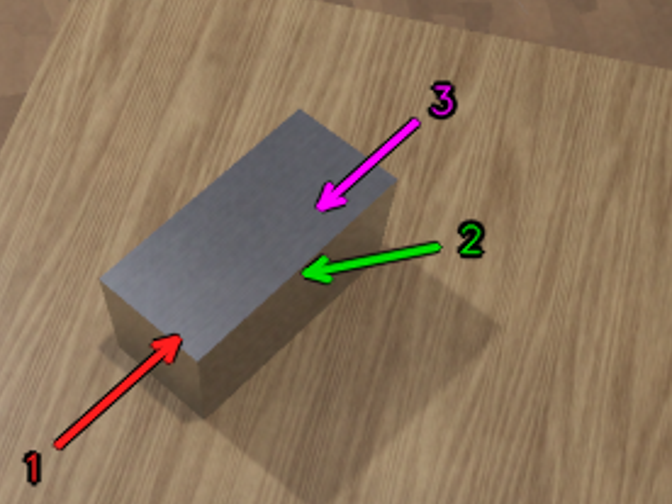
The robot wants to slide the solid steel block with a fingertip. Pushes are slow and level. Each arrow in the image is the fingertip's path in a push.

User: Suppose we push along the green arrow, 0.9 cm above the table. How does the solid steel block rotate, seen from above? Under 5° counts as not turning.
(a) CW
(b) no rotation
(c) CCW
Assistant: c
